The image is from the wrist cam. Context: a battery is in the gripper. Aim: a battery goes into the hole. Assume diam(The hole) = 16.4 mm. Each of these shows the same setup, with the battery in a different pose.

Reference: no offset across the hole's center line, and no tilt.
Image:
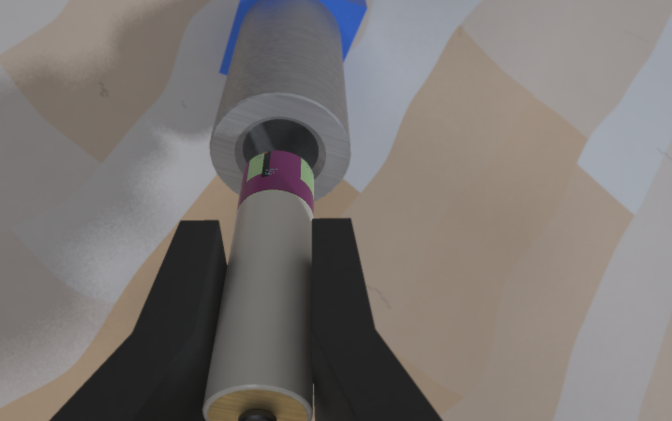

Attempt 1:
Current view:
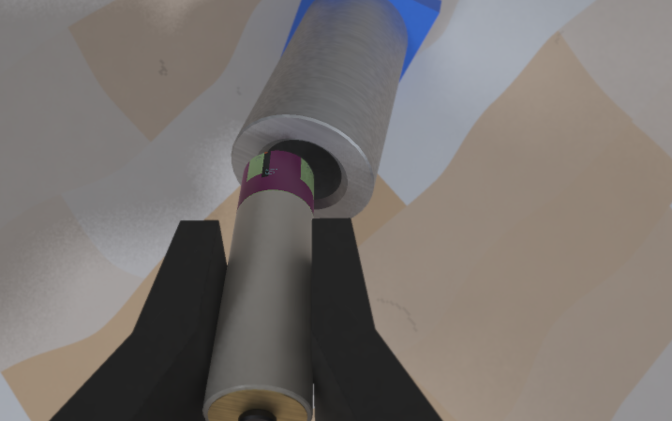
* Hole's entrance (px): (300, 176)

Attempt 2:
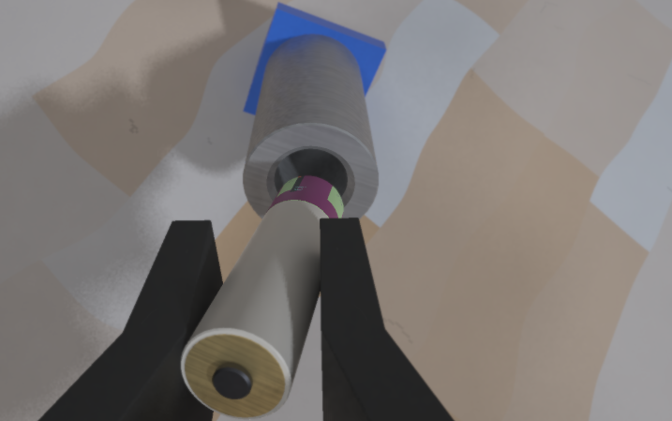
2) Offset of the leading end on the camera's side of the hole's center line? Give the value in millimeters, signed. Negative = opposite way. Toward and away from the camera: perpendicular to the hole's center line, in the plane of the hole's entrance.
0
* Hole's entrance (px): (310, 184)

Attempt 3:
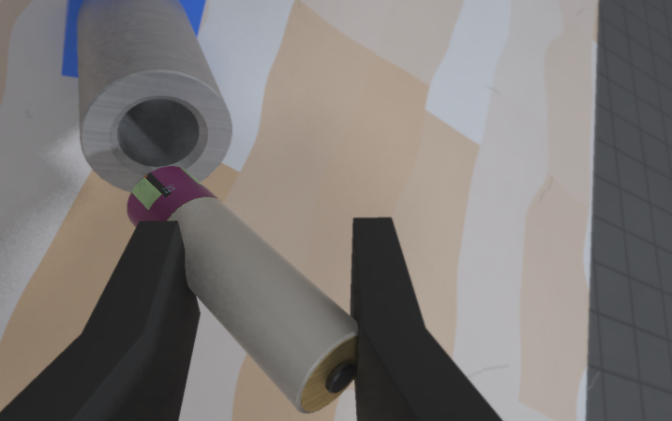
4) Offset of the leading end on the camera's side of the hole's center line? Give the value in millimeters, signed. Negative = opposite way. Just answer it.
-5
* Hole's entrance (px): (160, 138)

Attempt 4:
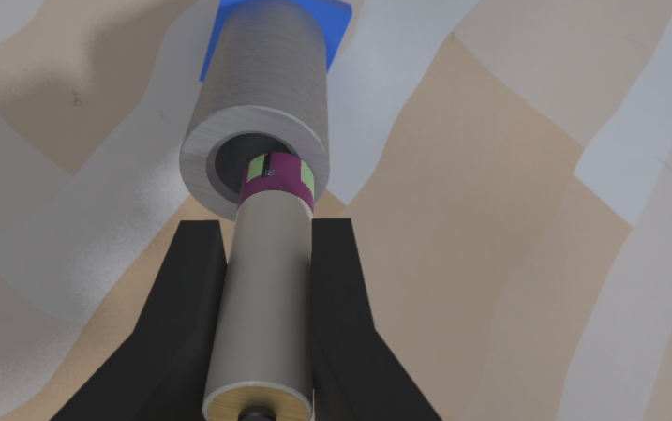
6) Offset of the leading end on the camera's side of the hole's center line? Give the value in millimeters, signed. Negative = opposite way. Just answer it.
-1
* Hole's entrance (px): (254, 171)

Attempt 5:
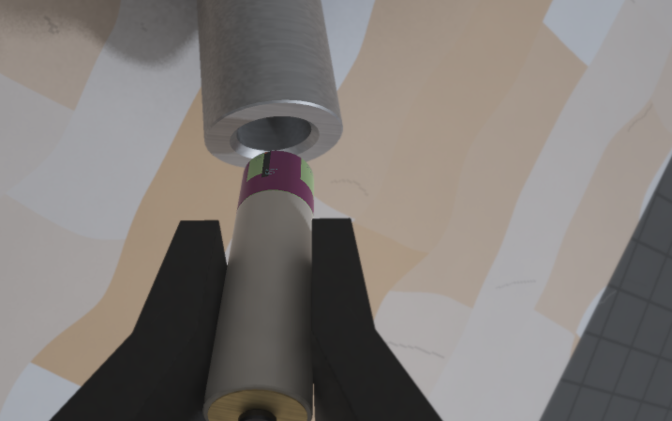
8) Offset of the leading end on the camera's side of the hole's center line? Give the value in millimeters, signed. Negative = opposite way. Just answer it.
4
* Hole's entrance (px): (275, 139)

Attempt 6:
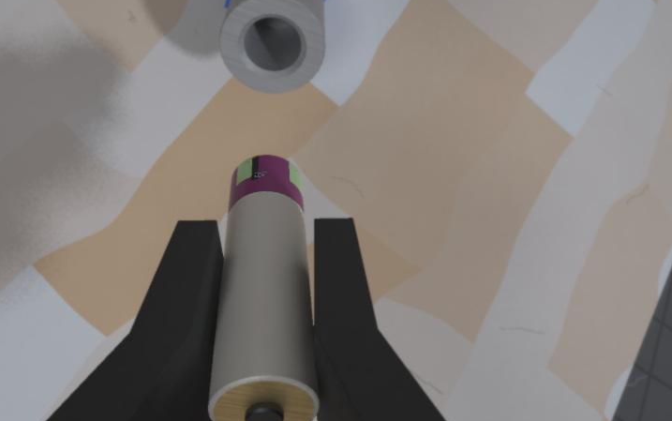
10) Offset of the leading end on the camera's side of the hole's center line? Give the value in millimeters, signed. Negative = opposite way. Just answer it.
-3
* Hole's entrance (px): (272, 47)

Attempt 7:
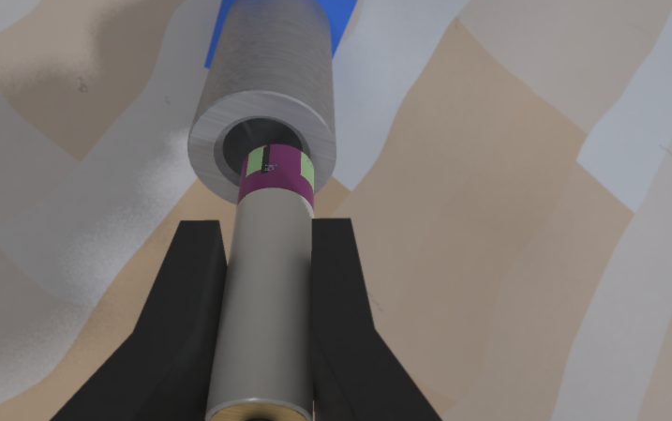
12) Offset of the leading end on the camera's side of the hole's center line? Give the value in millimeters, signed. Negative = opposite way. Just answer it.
-1
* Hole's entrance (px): (262, 156)
